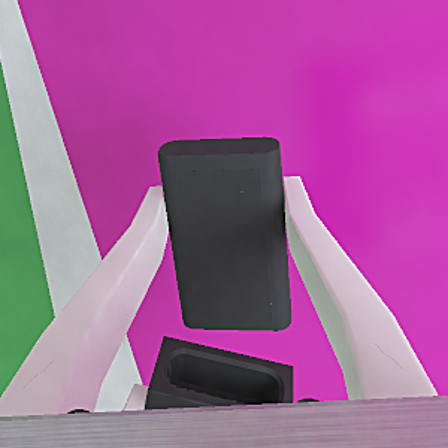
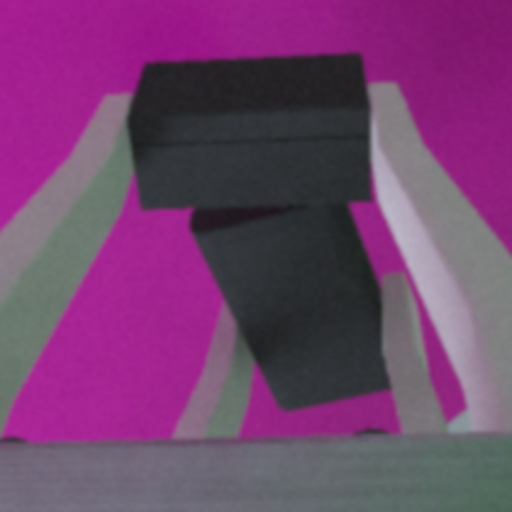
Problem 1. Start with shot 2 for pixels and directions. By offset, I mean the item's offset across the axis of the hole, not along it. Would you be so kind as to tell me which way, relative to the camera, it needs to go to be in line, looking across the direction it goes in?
Toward the camera
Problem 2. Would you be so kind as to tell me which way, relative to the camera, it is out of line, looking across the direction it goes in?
Away from the camera
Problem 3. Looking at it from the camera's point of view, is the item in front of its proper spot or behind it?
behind
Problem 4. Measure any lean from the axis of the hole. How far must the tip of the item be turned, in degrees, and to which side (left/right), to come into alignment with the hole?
15 degrees, right
